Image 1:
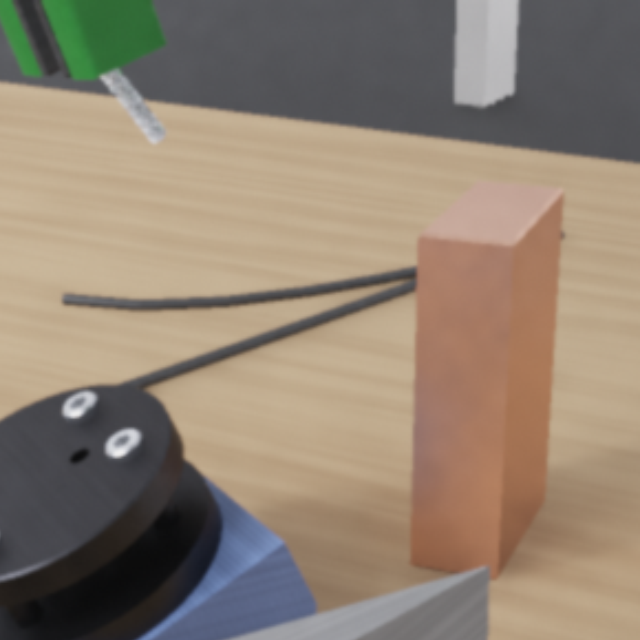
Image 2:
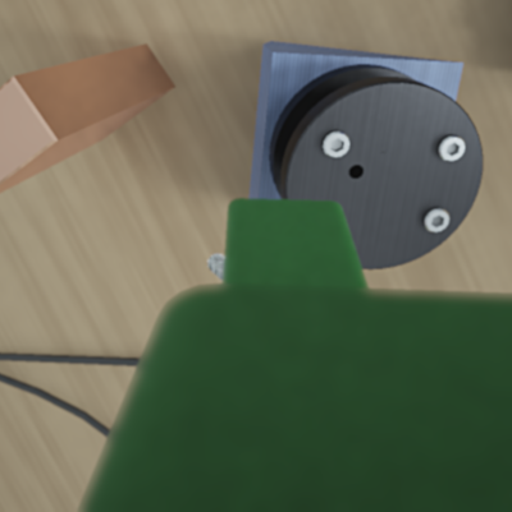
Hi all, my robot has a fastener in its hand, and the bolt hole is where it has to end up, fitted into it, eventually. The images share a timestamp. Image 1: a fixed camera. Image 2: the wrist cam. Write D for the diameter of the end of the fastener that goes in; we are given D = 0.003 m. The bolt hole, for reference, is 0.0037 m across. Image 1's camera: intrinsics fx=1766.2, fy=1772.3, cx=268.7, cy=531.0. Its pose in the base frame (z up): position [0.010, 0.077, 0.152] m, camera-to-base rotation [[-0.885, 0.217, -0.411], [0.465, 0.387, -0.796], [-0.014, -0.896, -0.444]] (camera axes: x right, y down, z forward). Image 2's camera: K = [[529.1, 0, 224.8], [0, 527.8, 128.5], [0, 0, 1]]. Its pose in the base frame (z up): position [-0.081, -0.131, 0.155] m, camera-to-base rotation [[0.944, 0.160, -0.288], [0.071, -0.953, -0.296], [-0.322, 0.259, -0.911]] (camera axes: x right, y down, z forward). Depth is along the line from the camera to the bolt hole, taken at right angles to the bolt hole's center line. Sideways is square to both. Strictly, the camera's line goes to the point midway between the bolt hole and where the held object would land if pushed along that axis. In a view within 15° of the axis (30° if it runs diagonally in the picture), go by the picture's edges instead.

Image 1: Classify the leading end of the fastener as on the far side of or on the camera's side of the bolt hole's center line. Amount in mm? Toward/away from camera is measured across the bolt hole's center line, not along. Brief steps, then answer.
Image 1: tip at (158, 135), bolt hole at (79, 456)
Image 2: tip at (216, 262), bolt hole at (356, 171)
Let g be the gap along the axis, d the offset away from image 1's camera, and s the offset to the right in image 1
s ≈ 35.9 mm
In image 1 it looks 36.9 mm out along the axis: 0.87 g + 0.5 d - 0.04 s = 36.9
In image 2 it looks -26.0 mm across the axis (right is positive): -0.85 d - 0.52 s = -26.0
Solving: g = 39.1 mm, d = 8.6 mm
So: 8.6 mm to the far side
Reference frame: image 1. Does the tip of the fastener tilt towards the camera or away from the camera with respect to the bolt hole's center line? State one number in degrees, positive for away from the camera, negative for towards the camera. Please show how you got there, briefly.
If it were straight, the fastener would be seen about 68° from end-on
It's seen about 50° from end-on
Its rear end leans 68 - 50 = 18° towards the camera, so its tip points away from the camera
So: 18
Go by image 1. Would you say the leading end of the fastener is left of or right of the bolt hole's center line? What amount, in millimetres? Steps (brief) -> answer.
Tip at (158, 135), bolt hole at (79, 456)
Gap along the axis ≈ 39.2 mm
Pushed straight in, it lands at (255, 332)
Its miss has a component of 213.4 px right
Scale that way ≈ 5.95 px/mm
Offset = 213.4 / 5.95 = 35.9 mm
So: 35.9 mm right
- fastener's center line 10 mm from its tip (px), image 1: (126, 95)
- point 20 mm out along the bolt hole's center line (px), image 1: (23, 362)
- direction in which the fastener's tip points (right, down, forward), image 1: [0.43, 0.45, 0.78]
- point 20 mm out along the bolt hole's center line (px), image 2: (389, 209)
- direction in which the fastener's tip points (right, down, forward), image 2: [-0.35, -0.05, 0.94]
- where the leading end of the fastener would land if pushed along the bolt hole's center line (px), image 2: (201, 169)
